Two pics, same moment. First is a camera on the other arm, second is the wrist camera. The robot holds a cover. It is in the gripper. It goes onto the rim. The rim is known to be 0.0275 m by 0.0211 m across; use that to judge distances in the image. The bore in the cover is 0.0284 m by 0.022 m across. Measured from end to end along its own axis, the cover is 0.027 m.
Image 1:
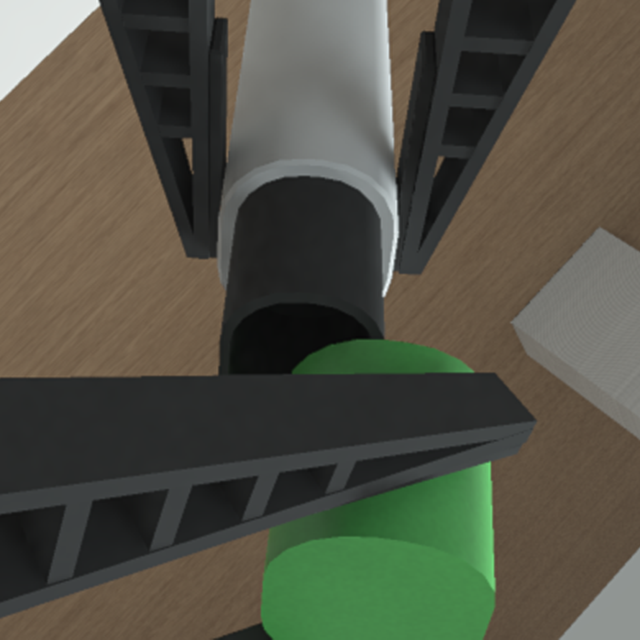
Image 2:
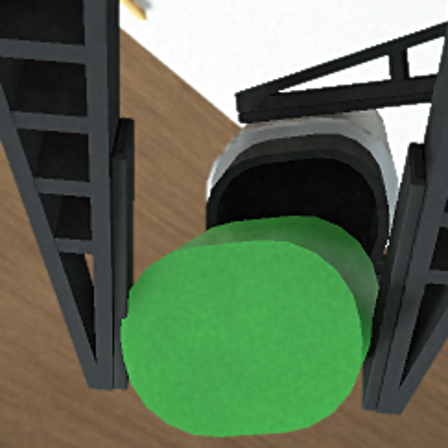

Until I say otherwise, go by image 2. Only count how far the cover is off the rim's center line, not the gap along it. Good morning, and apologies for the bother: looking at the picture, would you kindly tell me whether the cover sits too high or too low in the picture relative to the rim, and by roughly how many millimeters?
Too low, by 11.7 mm
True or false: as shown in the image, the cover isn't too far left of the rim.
False
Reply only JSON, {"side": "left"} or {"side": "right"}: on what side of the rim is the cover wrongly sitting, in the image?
{"side": "left"}
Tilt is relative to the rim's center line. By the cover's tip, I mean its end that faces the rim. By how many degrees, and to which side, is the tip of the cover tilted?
6° to the right
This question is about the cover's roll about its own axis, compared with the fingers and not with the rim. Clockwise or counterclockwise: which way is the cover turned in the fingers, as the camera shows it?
counterclockwise
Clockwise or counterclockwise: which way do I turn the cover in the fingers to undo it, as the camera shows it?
clockwise
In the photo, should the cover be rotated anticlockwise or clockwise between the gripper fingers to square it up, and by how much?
It should be rotated 12° clockwise between the fingers.
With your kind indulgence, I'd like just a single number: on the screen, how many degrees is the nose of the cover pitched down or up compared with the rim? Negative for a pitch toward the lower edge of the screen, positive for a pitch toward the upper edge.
-2°
